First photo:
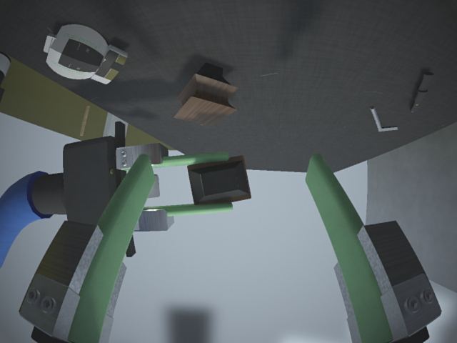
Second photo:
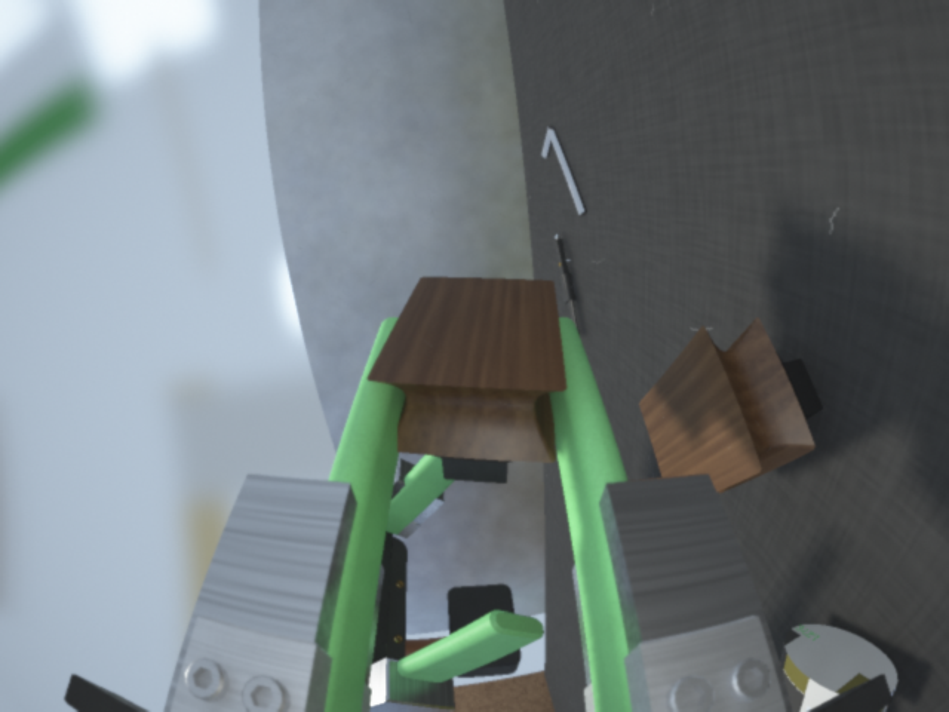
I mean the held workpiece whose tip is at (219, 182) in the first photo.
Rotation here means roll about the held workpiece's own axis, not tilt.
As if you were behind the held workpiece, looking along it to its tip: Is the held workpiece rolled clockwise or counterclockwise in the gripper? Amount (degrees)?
5.9° clockwise
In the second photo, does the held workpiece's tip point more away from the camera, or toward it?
Away
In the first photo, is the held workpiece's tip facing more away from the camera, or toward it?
Toward
